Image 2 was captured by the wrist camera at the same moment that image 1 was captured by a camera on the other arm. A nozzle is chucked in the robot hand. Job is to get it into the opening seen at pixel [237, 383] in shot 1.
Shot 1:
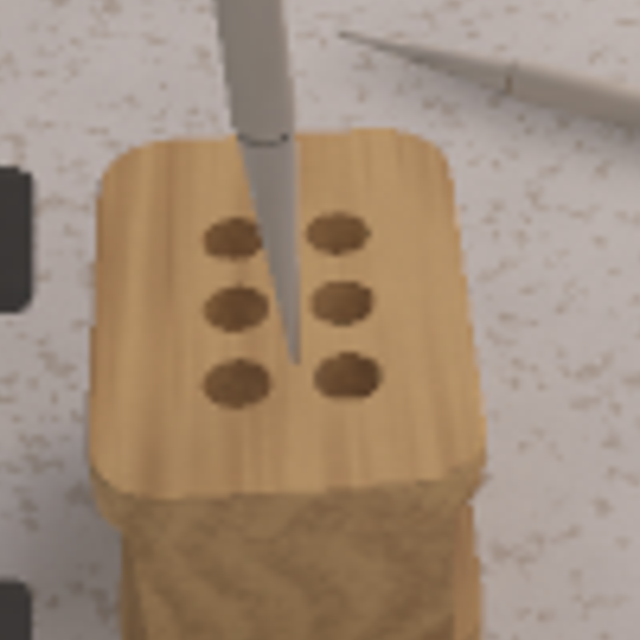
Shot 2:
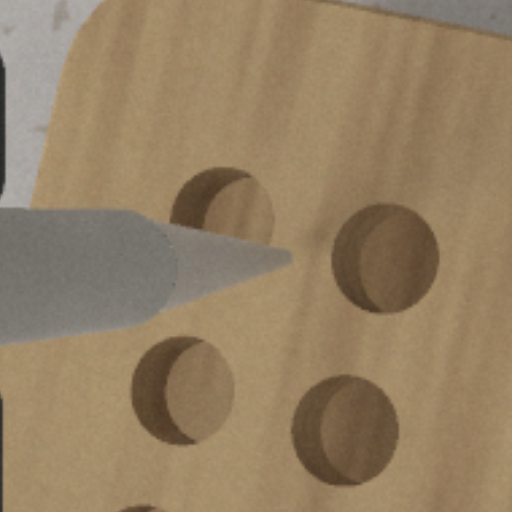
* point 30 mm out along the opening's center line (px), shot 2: [214, 212]
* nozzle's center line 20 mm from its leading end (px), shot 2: [171, 265]
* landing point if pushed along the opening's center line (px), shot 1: [297, 370]
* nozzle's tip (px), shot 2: [284, 258]
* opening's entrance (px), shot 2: [385, 258]
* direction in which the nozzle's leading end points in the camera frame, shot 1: [0.03, 0.74, 0.67]
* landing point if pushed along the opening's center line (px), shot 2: [290, 259]
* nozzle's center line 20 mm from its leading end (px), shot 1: [274, 192]
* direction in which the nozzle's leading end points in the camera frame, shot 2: [0.18, -0.04, 0.98]
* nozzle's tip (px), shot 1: [296, 361]
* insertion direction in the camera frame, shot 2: [0.21, 0.06, 0.98]
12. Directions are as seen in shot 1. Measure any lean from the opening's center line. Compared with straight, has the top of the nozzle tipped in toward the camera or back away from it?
It has tipped 5 degrees back away from the camera.
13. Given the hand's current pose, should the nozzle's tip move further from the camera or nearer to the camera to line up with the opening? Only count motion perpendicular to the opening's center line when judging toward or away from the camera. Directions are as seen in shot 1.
nearer
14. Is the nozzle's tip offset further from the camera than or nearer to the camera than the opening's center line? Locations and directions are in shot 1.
further
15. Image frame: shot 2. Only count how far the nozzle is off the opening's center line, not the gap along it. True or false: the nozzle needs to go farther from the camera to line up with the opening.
False
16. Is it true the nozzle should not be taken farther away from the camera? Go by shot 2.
Yes
